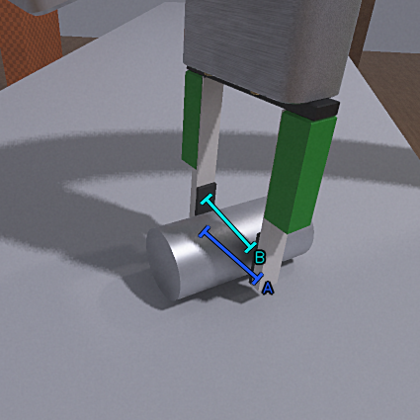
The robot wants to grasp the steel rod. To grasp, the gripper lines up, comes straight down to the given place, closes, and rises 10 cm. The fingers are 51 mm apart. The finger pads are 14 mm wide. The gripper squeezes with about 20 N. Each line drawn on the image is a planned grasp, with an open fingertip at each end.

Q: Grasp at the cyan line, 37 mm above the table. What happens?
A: It slips out of the fingers as they lift.
